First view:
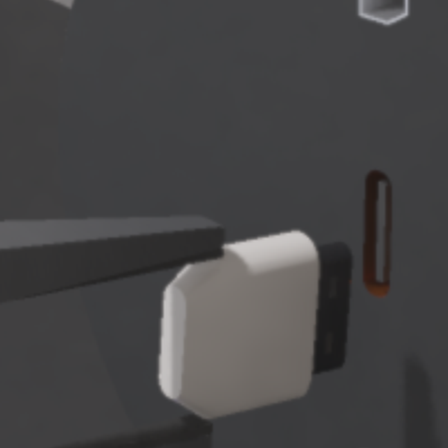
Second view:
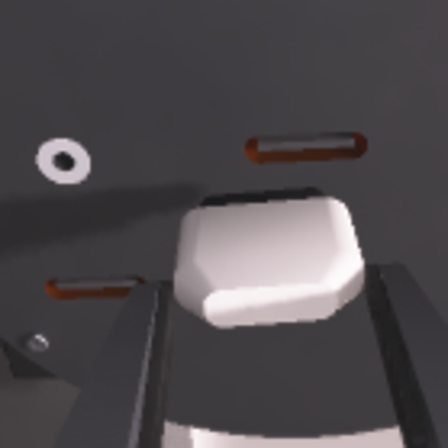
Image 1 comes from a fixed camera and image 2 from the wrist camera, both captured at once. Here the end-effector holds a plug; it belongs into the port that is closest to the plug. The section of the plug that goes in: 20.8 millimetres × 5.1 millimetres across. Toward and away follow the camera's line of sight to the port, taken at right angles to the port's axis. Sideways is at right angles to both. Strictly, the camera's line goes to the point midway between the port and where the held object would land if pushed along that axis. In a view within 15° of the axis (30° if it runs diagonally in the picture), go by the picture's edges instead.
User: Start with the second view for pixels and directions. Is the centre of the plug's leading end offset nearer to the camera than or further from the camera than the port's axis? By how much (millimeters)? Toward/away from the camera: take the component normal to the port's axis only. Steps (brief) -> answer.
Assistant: The second view: leading end at (262, 204), port at (305, 147)
The first view: leading end at (340, 305), port at (377, 233)
Let g be the gap along the axis, d the offset away from the second view's camera, and s the offset to the right in the second view
s ≈ -7.3 mm
In the second view it looks 9.0 mm out along the axis: 0.55 g + 0.84 d + 0.04 s = 9.0
In the first view it looks 9.5 mm out along the axis: 0.72 g - 0.57 d - 0.41 s = 9.5
Solving: g = 11.7 mm, d = 3.4 mm
Answer: 3.4 mm further

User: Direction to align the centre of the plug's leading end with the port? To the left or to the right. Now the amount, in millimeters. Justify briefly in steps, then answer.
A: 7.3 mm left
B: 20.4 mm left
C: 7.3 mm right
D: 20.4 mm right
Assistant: Leading end at (262, 204), port at (305, 147)
Gap along the axis ≈ 11.8 mm
Pushed straight in, it lands at (264, 164)
Its miss has a component of 42.1 px to the left
Scale that way ≈ 5.77 px/mm
Offset = 42.1 / 5.77 = 7.3 mm
Answer: C

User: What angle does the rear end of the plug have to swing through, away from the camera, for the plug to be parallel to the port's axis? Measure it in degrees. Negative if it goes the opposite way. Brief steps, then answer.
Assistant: If it were straight, the plug would be seen about 37° from end-on
It's seen about 25° from end-on
Its rear end leans 37 - 25 = 12° nearer to the camera, so its leading end points further from the camera
Answer: 12

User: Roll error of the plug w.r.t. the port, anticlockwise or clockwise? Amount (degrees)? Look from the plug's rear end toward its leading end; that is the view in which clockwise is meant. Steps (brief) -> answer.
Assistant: Across its leading end, its midline runs from (200, 209) to (325, 199)
Matched to the port, that would run from (200, 209) to (325, 199)
So it's rolled about 0°
Answer: 0°

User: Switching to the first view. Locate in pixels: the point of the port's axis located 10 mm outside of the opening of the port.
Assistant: (334, 252)

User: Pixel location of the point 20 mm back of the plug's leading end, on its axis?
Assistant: (233, 328)

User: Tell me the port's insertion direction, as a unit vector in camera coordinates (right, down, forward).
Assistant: [0.60, -0.21, 0.77]

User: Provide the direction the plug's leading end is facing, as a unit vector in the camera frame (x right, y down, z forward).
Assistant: [0.75, -0.10, 0.66]

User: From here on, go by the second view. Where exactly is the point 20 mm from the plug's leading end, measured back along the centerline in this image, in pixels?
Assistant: (267, 264)

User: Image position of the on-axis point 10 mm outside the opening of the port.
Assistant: (307, 181)

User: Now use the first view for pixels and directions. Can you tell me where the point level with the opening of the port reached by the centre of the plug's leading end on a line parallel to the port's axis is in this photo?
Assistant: (390, 282)
